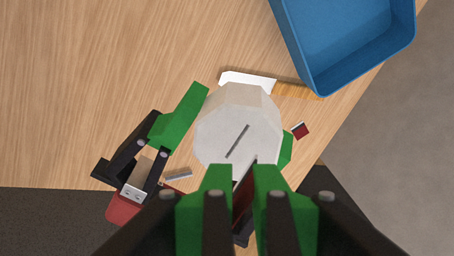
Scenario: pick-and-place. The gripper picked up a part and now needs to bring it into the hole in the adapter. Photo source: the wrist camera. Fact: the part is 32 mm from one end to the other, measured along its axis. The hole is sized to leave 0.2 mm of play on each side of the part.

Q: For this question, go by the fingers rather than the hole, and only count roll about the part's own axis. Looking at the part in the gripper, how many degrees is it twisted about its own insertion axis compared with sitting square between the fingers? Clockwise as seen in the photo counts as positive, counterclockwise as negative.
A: 27°
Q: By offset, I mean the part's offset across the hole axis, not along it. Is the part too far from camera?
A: Yes
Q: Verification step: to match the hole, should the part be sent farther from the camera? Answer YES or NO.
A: NO
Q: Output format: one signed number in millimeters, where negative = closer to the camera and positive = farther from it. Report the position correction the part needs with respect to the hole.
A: -6.6
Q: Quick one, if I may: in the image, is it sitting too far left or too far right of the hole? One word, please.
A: right
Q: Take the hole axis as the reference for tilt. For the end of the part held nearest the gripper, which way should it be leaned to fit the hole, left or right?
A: right
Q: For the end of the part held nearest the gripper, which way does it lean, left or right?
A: left
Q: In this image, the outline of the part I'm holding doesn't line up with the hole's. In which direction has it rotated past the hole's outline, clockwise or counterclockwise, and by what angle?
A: Counterclockwise, 3°.
